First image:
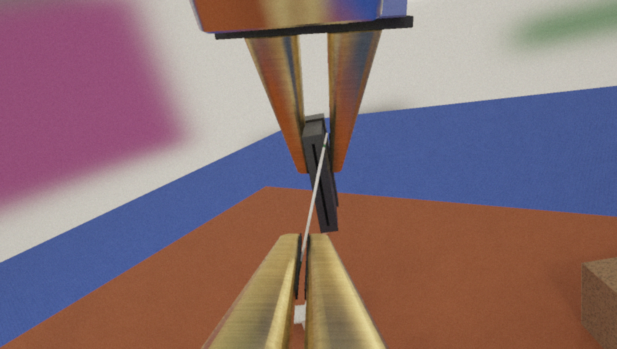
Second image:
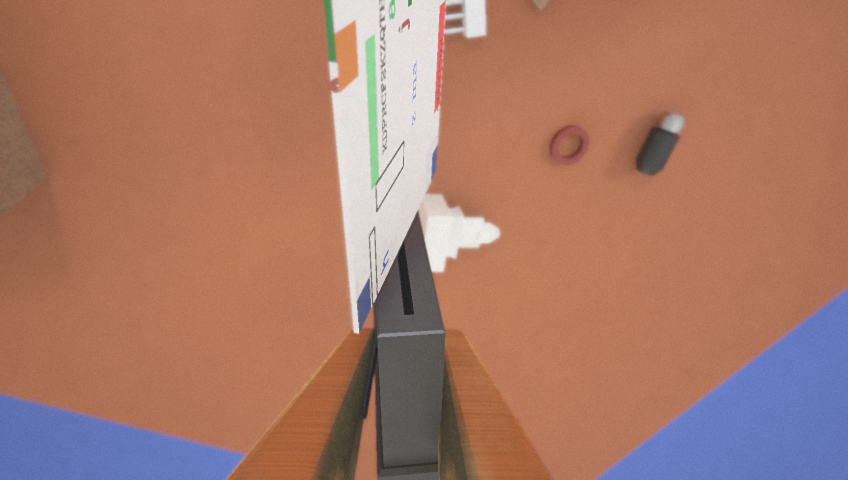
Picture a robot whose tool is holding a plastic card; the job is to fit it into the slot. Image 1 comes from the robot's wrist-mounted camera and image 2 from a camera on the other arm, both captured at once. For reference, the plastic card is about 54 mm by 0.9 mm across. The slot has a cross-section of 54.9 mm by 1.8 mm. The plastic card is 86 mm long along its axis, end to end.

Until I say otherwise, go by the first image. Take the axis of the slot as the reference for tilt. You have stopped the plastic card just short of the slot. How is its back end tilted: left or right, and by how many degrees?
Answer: Left, 2°
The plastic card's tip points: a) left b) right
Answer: b
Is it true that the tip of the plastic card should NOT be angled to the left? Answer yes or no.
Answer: no
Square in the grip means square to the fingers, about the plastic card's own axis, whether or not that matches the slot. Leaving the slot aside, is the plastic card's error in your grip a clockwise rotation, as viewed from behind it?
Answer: Yes
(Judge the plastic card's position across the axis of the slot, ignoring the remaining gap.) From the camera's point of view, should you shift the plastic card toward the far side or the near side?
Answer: The far side
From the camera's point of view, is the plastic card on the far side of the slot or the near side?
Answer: The near side
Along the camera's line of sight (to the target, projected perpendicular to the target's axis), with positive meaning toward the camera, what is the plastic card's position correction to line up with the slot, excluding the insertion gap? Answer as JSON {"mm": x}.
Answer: {"mm": -7.5}
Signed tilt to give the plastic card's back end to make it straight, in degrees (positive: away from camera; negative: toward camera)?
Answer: +8°
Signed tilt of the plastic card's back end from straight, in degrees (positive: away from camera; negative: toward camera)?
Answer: -8°
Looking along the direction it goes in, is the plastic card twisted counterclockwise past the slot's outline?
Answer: No.
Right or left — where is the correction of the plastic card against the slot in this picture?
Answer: Right
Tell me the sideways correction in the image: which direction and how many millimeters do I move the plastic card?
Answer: Right, 2.1 mm
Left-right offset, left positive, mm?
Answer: 2.1 mm
